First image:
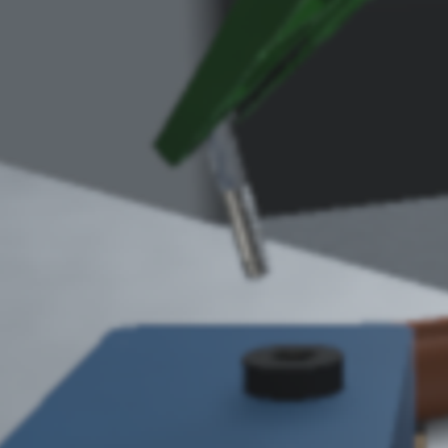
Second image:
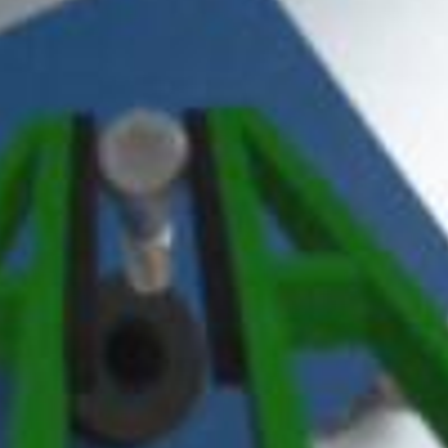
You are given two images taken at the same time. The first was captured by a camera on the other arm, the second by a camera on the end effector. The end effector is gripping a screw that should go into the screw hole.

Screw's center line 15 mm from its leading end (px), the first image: x=235, y=196
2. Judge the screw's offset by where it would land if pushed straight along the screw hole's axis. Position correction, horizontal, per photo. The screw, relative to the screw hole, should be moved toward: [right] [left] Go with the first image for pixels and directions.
Right
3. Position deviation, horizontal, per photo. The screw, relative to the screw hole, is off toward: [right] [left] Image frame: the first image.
Left
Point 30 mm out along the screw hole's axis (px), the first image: x=286, y=183
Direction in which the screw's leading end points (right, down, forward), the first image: [0.25, 0.90, 0.36]
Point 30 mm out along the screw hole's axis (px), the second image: x=232, y=276
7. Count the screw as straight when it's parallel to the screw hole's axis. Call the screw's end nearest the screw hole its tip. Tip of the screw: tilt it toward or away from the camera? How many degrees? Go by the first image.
Toward, 15°
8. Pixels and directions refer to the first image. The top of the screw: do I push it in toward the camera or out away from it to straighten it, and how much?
Out away from the camera, 15 degrees
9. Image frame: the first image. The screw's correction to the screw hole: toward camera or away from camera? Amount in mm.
Toward camera, 1.0 mm.
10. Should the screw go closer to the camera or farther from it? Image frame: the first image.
Closer
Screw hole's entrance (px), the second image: x=131, y=353
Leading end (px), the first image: x=258, y=273
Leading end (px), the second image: x=148, y=270
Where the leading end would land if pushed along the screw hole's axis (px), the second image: x=107, y=307
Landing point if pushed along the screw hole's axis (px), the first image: x=261, y=355
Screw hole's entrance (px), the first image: x=292, y=355
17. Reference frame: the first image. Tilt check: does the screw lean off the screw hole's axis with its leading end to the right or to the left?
Right
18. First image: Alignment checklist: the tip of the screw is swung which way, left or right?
right
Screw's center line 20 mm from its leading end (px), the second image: x=144, y=205
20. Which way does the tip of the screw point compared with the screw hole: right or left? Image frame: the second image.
Right
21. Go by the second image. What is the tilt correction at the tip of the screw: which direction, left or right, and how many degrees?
Left, 20°
